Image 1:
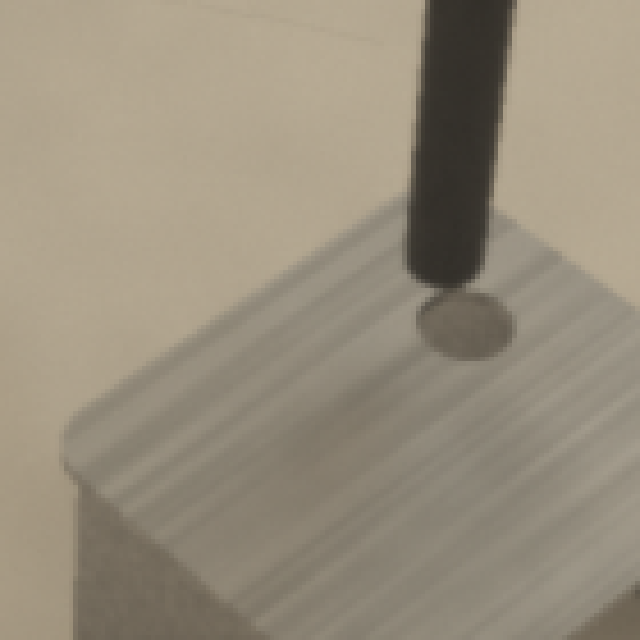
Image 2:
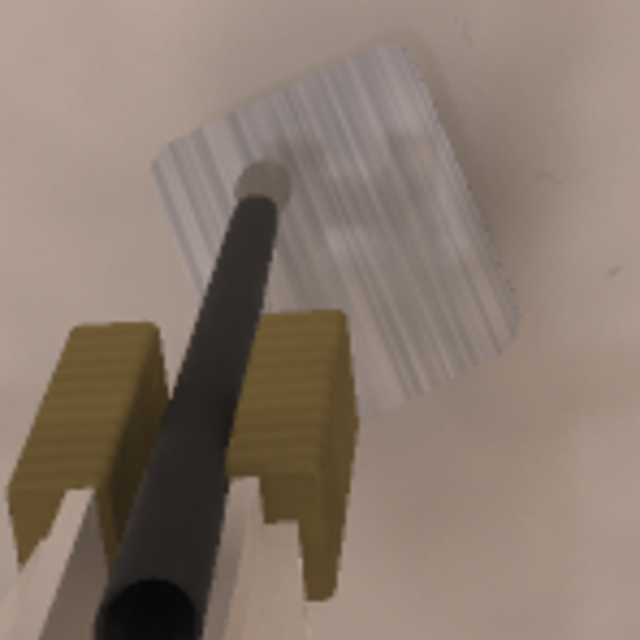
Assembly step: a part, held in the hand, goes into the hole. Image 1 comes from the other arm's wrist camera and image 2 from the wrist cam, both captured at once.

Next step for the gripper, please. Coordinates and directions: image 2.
Swing the part's tail end 6° to the left and 5° toward the top of the picture, pivoting on its leading end. Shift the part 3.6 mm toward the top of the picture. Then slide it straight in.
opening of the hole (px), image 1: (465, 324)
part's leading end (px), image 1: (444, 257)
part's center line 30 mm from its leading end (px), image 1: (465, 46)
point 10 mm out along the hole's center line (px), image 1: (477, 251)
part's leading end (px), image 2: (255, 218)
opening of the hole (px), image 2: (263, 189)
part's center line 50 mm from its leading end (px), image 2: (235, 296)
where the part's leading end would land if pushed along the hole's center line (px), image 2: (265, 212)
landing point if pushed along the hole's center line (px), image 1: (432, 336)
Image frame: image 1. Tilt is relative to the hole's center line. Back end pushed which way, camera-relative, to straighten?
Away from the camera.
